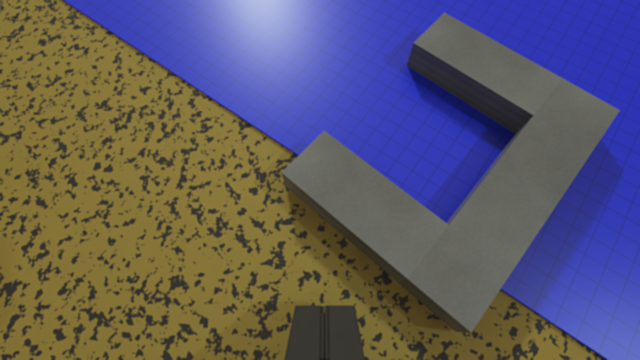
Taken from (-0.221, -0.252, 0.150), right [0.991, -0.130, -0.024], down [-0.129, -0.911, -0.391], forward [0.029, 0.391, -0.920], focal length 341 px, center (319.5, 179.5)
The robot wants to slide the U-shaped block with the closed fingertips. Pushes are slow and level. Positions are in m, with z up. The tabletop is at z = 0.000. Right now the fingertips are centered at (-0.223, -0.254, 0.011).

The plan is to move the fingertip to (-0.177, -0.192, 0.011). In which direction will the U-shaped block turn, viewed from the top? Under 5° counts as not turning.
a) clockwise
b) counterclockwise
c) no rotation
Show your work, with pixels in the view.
The push goes from (325, 330) to (407, 167).
In the view, it goes mostly up.
The center of mass is at (465, 160).
The push's line passes left of the center of mass.
Pushing up, left of the center of mass, turns it clockwise.
Answer: a
